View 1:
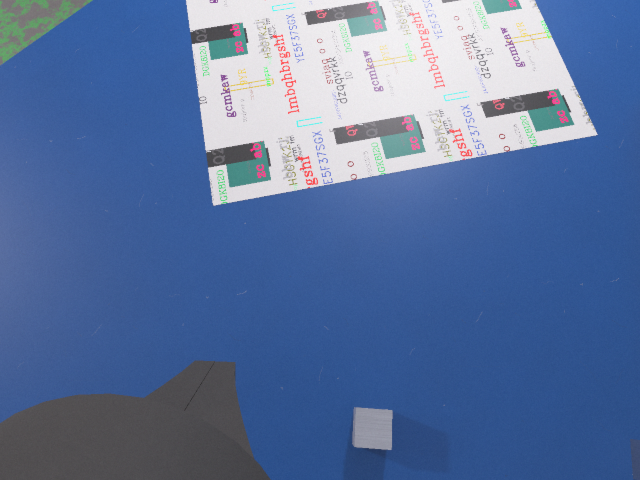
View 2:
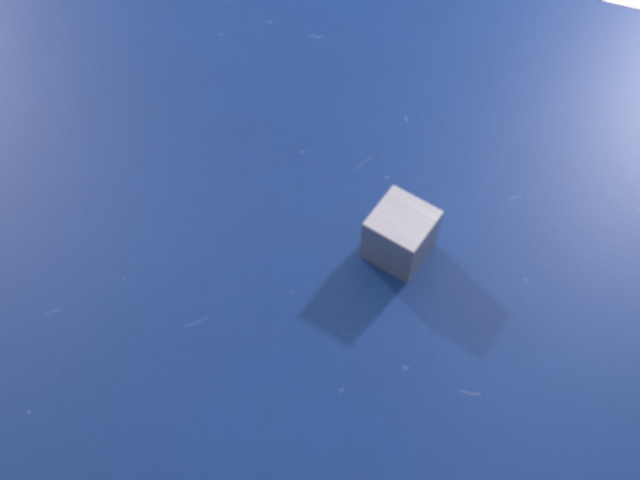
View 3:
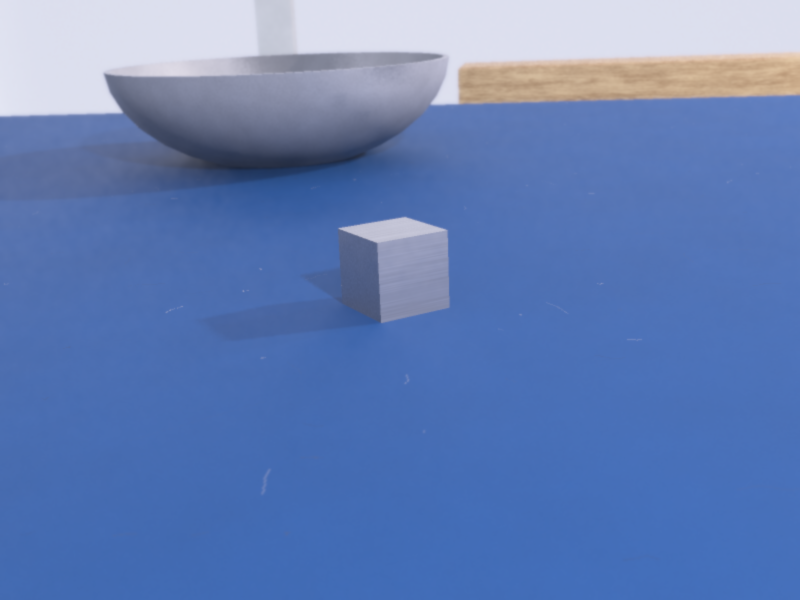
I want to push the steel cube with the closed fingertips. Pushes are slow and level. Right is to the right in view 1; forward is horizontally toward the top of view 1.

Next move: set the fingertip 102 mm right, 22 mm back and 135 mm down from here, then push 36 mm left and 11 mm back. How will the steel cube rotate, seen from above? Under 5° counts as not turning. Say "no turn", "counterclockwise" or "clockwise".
clockwise
